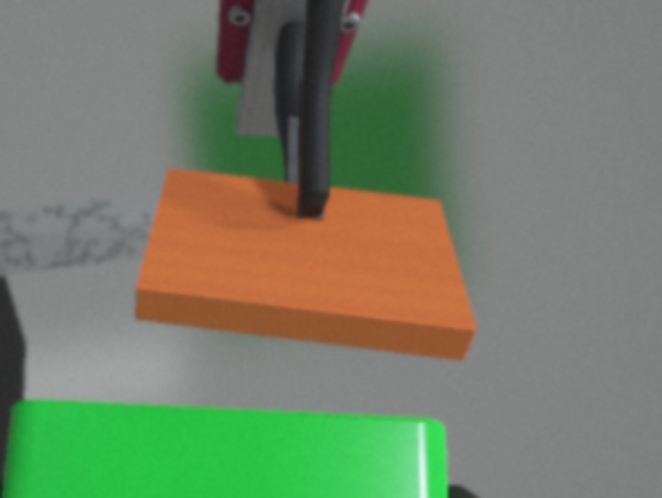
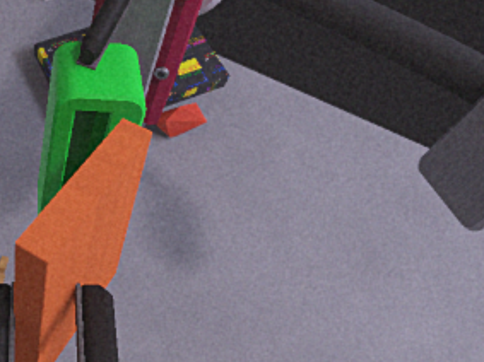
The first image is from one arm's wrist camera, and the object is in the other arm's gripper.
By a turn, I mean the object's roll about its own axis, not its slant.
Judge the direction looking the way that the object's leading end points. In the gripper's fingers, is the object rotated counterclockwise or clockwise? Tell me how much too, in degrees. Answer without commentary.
Clockwise, 2 degrees
